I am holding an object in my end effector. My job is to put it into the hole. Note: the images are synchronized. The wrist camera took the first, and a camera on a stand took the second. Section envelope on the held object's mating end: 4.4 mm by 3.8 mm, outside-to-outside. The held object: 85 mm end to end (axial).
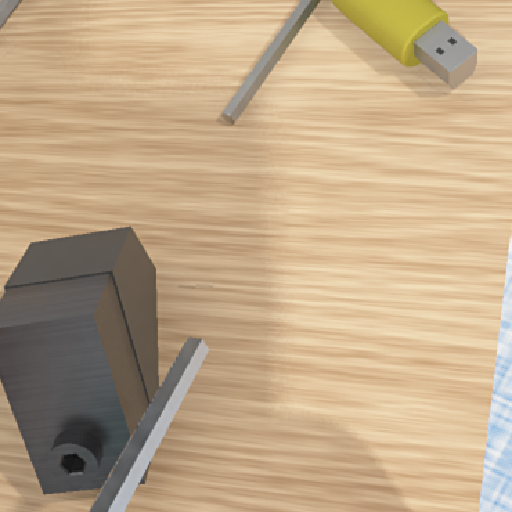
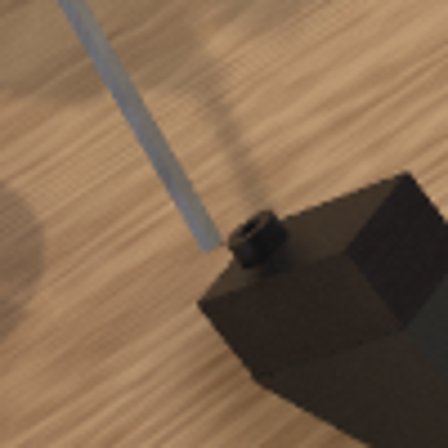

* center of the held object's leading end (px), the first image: [196, 347]
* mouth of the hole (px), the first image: [72, 464]
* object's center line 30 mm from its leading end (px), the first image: [133, 461]
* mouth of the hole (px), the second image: [248, 227]
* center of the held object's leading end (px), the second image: [214, 247]
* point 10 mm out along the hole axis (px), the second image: [213, 182]
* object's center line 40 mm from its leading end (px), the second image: [86, 27]
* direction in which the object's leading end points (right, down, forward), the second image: [0.51, 0.84, 0.18]
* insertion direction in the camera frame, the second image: [0.61, 0.74, 0.28]
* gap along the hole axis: 13 mm
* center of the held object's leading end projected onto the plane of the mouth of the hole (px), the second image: [261, 307]
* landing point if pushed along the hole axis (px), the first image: [204, 310]
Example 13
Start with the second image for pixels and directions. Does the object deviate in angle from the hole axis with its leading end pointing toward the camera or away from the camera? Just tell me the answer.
toward
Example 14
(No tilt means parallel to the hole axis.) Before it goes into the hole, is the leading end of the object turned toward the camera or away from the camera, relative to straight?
toward
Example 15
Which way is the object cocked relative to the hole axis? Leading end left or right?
left
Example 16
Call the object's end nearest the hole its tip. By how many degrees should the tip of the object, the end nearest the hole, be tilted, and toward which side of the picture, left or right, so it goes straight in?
8° to the right
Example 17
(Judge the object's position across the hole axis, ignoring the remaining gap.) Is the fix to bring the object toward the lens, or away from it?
Away from the lens, 43 mm.
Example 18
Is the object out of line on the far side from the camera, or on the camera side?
On the camera side, 43 mm.
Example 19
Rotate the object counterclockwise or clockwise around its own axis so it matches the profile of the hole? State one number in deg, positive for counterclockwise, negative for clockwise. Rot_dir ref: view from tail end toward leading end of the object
+12
